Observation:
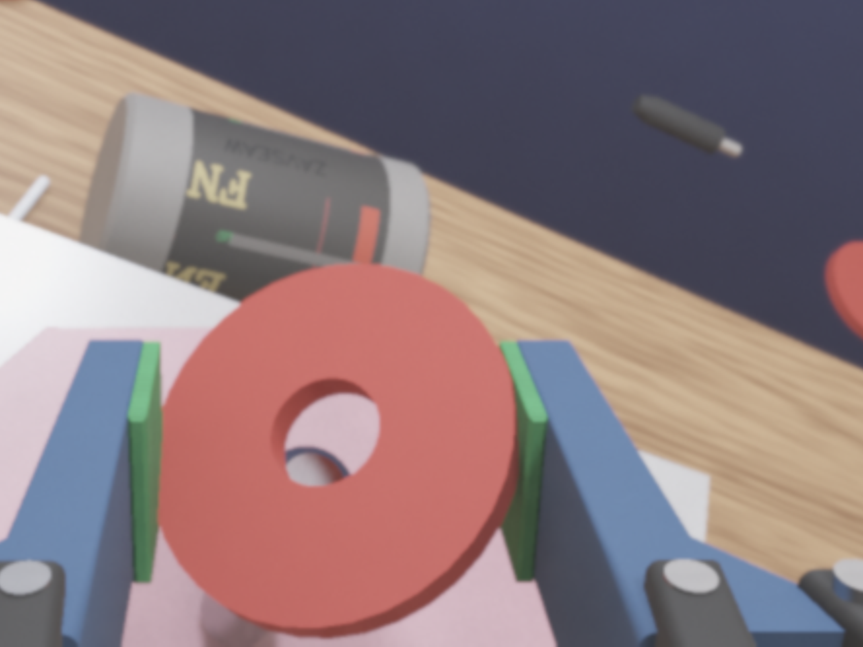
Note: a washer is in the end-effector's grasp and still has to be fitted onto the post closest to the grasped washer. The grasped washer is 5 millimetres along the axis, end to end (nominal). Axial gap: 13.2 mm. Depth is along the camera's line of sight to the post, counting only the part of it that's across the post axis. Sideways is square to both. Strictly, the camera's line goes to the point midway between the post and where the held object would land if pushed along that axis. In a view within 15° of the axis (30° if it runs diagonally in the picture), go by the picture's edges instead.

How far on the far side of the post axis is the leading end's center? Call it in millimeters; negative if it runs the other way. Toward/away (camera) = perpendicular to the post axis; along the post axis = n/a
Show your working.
Leading end at (337, 446), post at (313, 484)
Gap along the axis ≈ 13.2 mm
Pushed straight on, it lands at (313, 485)
Its miss has a component of 0.3 px to the near side
Scale that way ≈ 6.77 px/mm
Offset = 0.3 / 6.77 = 0.0 mm
So: 0.0
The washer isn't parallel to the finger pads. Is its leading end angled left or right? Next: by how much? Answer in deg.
22 degrees right
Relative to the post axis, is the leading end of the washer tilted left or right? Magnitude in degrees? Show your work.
Leading end at (337, 446)
10 mm back along its center line: (310, 414)
If it were straight, that would be at (357, 413)
The difference has a component of 40.1 px left
At about 8.31 px/mm, that's 40.1 / 8.31 = 4.8 mm
Its tail end leans asin(4.8 / 10) = 29° that way, so its leading end points right
So: 29 degrees right
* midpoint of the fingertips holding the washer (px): (328, 417)
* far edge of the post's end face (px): (329, 459)
